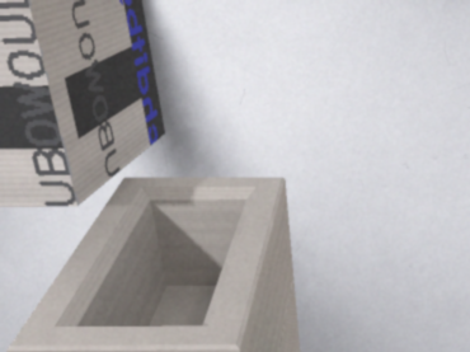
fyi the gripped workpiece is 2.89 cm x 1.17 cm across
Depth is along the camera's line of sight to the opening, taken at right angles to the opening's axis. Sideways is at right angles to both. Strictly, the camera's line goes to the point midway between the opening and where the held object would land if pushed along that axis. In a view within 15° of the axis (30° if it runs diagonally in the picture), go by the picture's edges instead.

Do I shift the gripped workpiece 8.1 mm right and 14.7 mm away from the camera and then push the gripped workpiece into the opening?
Not yet. That move goes the wrong way. Tilt the gripped workpiece's rear end 6 deg toward the camera, pivoting on its leading end. Turn it 4 deg counterclockwise, as seen from its rear end. Shift the gripped workpiece 8.1 mm right and 14.7 mm toward the camera. Then push it straight in.
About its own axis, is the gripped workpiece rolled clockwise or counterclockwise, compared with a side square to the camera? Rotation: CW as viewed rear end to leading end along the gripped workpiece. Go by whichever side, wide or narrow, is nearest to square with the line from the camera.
Clockwise
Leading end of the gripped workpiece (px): (82, 166)
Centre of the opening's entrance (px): (170, 246)
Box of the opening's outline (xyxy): [72, 190, 245, 319]
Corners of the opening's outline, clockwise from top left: (148, 190), (245, 190), (199, 318), (72, 319)
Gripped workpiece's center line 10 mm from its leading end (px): (63, 85)
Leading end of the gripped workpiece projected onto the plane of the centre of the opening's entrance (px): (91, 204)
